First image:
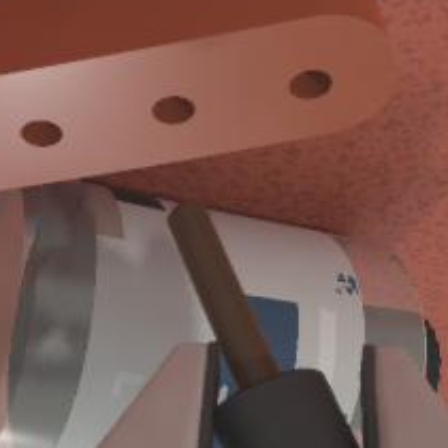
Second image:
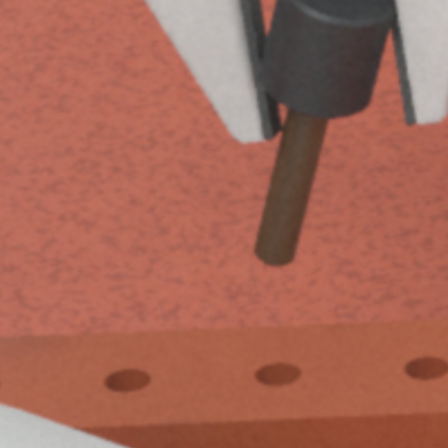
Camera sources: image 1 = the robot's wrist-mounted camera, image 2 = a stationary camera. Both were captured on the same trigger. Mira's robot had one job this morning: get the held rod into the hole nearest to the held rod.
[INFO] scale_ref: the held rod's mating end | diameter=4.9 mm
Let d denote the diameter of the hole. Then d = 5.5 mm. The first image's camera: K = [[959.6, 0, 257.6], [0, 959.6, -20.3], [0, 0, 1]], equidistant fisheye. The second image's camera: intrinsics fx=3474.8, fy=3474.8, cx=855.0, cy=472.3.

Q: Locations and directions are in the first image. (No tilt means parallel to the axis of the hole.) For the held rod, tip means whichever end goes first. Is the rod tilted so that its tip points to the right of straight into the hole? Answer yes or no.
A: no
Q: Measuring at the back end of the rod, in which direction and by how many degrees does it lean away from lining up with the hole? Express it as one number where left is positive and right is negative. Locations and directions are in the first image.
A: -16.5°
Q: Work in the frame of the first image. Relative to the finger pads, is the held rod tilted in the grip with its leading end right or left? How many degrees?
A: left, 24.8 deg
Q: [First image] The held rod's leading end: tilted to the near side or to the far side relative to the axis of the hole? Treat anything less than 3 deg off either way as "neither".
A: near side
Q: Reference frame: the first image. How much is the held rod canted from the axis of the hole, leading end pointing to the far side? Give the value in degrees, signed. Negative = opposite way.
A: -5.3
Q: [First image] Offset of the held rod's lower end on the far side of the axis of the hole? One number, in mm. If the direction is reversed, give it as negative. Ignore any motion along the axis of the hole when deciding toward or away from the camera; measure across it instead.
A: 0
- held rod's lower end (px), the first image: [183, 208]
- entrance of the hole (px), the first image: [173, 110]
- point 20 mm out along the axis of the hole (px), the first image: [182, 243]
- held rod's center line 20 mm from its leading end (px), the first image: [249, 358]
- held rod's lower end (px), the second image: [272, 258]
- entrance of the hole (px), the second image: [278, 374]
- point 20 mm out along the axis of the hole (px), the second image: [265, 225]
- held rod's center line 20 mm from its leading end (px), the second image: [306, 120]
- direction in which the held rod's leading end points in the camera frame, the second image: [-0.29, 0.75, 0.59]
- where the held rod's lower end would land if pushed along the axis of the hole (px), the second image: [281, 373]
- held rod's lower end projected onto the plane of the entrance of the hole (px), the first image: [176, 108]
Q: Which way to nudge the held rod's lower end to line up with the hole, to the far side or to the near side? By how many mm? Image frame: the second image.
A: 0 mm
